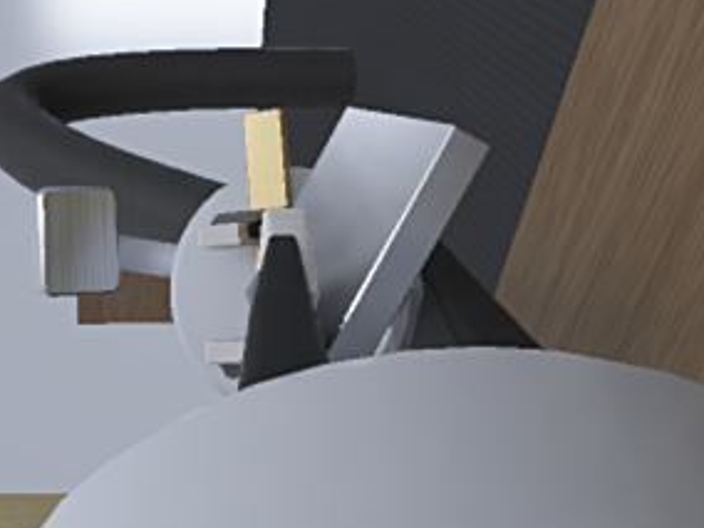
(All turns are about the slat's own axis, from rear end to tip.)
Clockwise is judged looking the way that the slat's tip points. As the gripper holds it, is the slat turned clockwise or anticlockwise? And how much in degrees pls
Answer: Clockwise, 27.8°

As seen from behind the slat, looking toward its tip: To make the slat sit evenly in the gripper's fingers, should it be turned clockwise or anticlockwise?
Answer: Anticlockwise
